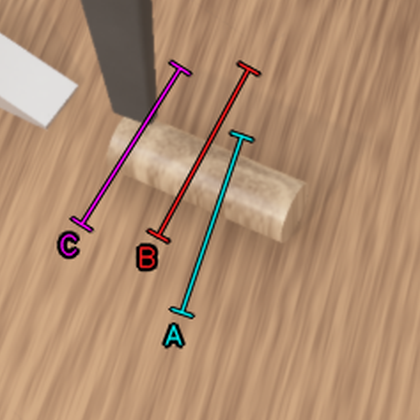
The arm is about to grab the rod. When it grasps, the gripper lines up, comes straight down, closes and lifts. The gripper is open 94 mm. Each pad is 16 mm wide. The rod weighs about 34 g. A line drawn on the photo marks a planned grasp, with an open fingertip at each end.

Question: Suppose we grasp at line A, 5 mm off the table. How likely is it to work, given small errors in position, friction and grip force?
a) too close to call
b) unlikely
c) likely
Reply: c
